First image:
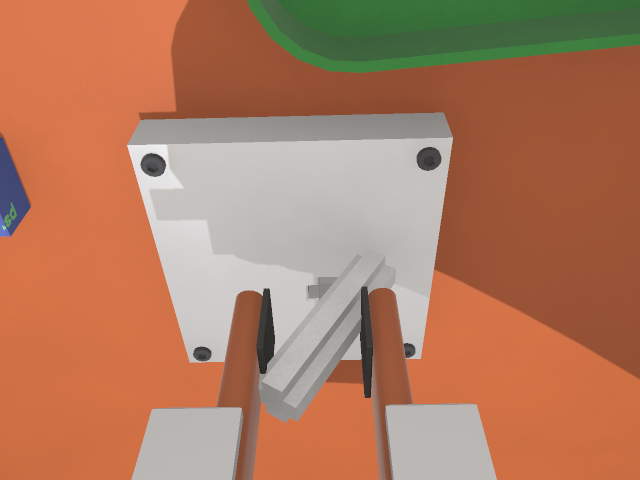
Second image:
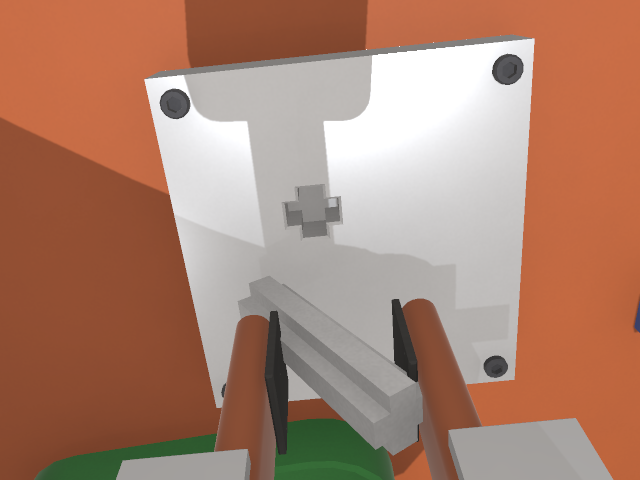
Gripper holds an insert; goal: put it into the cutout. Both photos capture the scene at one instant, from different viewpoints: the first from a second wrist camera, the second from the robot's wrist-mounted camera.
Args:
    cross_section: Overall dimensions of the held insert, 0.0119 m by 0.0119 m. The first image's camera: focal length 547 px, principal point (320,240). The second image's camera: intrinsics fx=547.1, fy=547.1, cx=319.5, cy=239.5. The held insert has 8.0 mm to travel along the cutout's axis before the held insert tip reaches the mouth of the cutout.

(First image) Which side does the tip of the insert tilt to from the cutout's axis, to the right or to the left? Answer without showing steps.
Right
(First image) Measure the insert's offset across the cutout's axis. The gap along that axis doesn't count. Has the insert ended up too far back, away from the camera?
No
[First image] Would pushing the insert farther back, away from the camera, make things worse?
No
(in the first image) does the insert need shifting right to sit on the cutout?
no
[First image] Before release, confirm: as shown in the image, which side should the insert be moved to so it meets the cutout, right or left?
Left
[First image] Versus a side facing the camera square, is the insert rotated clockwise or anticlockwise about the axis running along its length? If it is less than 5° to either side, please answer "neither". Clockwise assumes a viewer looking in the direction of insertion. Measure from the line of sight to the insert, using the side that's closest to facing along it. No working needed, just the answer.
Anticlockwise
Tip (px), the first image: (375,268)
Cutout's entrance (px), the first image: (328,292)
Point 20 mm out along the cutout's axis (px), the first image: (328,343)
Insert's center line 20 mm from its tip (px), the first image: (340,315)
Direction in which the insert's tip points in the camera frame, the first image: [0.52, -0.56, 0.64]
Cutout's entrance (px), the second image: (312,213)
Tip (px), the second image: (262,302)
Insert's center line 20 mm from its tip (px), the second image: (308,339)
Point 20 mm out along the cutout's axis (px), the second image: (314,249)
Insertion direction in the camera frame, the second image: [-0.03, -0.40, 0.91]
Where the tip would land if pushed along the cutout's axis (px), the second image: (265,285)
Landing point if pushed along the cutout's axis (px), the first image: (373,249)
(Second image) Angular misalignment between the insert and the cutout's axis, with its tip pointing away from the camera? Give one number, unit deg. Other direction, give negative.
6.5
